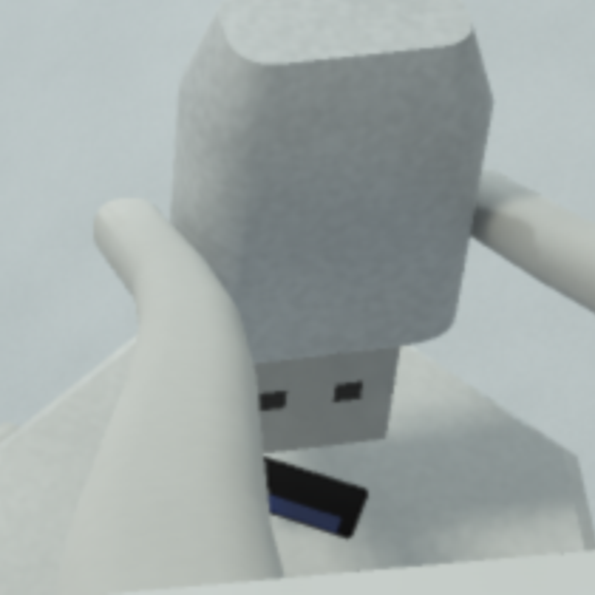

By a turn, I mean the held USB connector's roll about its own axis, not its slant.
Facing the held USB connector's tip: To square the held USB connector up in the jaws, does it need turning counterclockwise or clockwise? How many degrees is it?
counterclockwise, 2 degrees
